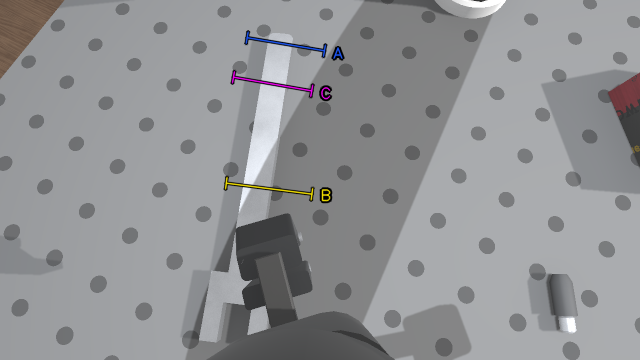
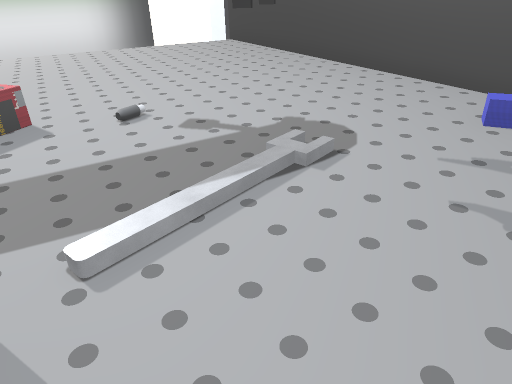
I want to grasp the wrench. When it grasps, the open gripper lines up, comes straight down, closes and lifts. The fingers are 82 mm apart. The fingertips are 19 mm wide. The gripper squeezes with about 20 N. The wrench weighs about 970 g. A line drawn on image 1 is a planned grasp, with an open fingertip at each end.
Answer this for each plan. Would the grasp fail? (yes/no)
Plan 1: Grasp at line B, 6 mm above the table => no
